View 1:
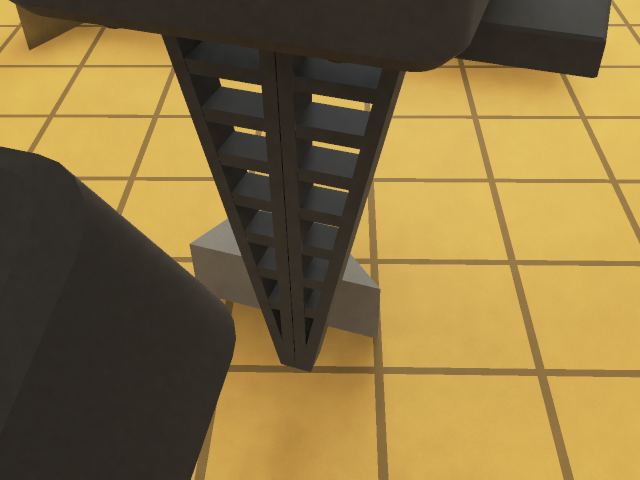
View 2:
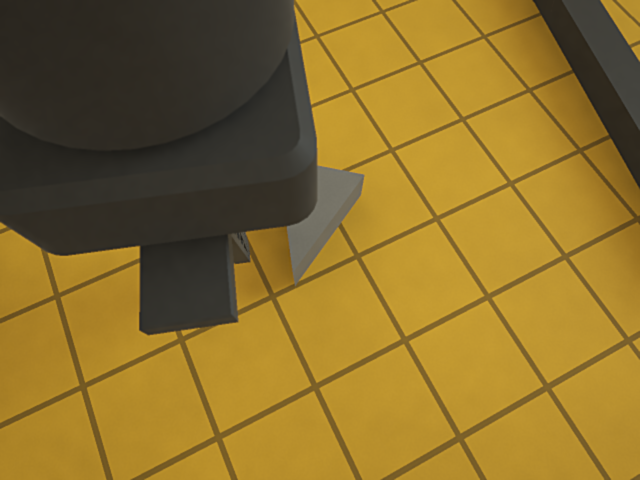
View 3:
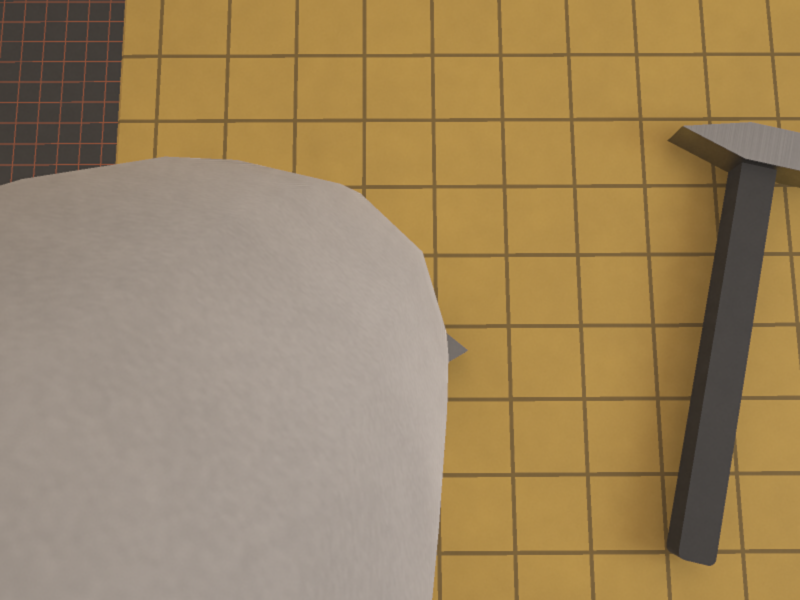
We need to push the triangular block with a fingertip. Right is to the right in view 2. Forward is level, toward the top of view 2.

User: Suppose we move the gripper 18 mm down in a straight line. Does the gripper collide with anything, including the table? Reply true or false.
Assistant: true
